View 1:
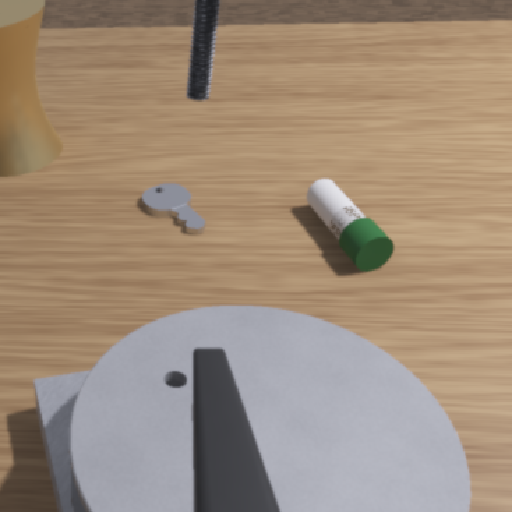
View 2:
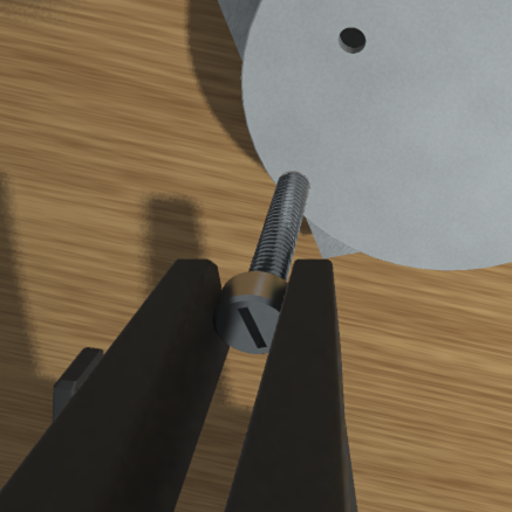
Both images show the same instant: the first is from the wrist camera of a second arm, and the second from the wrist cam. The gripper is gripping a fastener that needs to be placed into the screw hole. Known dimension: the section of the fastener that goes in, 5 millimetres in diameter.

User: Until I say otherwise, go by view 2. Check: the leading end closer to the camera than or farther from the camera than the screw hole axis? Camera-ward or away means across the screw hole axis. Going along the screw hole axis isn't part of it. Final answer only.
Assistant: closer
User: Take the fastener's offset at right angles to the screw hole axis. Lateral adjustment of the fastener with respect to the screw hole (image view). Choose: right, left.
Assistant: Right
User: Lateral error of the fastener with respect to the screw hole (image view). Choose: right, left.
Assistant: Left
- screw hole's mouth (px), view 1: (175, 379)
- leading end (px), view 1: (197, 97)
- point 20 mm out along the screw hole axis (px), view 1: (181, 323)
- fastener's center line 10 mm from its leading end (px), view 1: (202, 47)
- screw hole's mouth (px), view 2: (352, 40)
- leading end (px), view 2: (294, 184)
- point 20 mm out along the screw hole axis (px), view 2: (342, 78)
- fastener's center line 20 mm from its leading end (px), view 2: (270, 267)
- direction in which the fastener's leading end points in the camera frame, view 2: [0.00, -0.59, 0.81]
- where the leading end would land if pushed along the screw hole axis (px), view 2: (346, 5)
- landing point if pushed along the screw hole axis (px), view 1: (170, 358)
